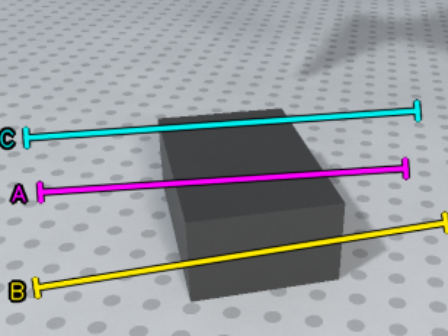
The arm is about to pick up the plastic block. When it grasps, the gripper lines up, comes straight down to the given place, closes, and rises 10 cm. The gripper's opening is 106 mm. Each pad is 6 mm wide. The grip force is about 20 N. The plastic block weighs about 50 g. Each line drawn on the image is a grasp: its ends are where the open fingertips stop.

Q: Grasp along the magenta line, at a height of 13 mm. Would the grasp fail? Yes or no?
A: No
